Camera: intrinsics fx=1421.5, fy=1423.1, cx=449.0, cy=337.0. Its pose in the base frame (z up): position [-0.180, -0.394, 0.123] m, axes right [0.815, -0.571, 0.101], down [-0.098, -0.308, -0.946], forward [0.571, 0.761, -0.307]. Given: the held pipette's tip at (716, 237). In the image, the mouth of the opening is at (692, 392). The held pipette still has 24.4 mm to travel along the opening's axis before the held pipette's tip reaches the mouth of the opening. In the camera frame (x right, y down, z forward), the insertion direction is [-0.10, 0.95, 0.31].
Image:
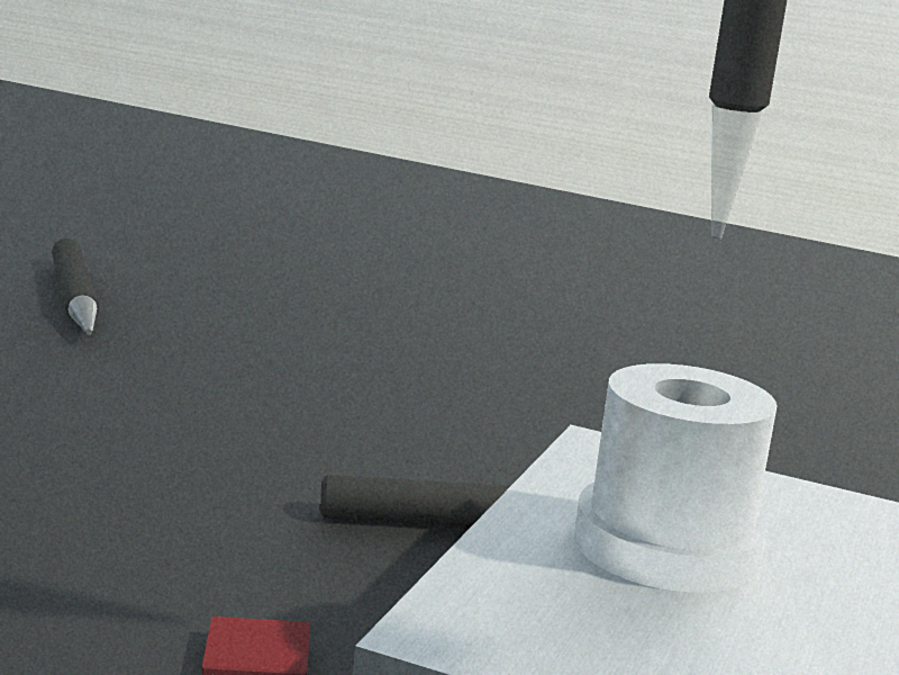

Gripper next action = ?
It's lined up and straight, so slide it straight in.
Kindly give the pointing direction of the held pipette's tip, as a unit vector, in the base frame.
[0.00, 0.00, -1.00]
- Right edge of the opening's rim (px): (730, 398)
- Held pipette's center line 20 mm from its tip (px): (738, 102)
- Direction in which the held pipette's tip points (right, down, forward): [-0.10, 0.95, 0.31]
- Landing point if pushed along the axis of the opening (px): (690, 392)
